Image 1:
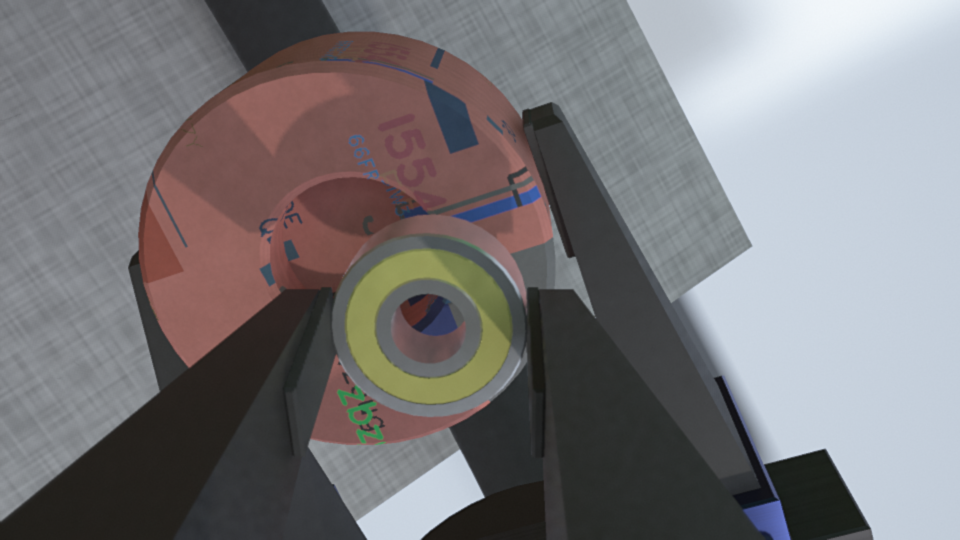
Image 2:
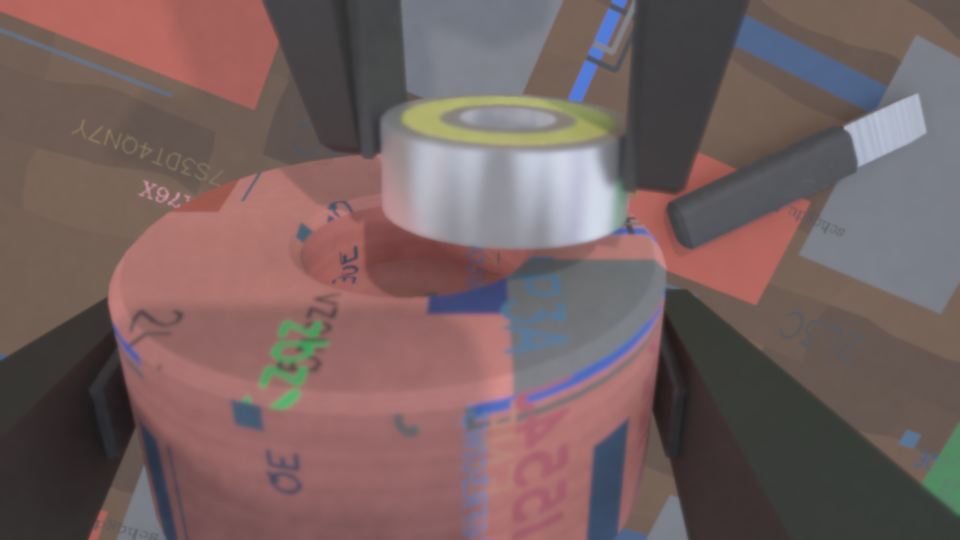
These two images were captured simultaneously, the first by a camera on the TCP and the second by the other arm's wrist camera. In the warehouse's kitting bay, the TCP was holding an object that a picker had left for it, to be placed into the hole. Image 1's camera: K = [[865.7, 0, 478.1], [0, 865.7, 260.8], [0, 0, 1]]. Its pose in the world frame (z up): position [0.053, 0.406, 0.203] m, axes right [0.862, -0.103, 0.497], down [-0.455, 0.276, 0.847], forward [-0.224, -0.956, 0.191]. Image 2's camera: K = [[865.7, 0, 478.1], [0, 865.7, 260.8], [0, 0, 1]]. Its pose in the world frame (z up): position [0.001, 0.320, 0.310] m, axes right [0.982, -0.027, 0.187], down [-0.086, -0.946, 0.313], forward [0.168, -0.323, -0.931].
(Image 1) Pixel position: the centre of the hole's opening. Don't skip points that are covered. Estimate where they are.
[356, 265]

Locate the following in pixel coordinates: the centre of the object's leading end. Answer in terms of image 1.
[434, 303]

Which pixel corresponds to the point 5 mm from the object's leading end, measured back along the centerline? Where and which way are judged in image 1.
[431, 317]

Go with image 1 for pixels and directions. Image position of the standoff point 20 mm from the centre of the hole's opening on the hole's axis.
[330, 331]

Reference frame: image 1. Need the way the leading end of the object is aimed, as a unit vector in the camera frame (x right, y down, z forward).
[0.04, -0.31, 0.95]

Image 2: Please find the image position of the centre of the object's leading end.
[504, 205]

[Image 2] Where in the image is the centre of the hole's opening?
[413, 237]

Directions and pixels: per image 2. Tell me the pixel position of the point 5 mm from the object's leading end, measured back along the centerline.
[506, 157]

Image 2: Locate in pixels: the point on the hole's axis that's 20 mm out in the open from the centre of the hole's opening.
[406, 59]

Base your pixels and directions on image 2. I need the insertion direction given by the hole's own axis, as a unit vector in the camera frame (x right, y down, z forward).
[0.00, 0.89, 0.45]

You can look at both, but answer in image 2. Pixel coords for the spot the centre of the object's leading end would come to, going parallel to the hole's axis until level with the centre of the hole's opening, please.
[503, 263]

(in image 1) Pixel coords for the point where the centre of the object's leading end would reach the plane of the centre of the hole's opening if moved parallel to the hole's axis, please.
[438, 282]

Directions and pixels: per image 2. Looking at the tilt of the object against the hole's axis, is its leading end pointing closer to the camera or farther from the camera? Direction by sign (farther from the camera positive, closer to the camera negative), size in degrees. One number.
-5.1

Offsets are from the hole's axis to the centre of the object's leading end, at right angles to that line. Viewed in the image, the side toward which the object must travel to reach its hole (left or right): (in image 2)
Left

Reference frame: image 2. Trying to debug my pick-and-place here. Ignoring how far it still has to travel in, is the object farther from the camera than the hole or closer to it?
Closer

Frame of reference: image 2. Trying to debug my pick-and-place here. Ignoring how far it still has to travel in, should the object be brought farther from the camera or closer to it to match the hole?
Farther
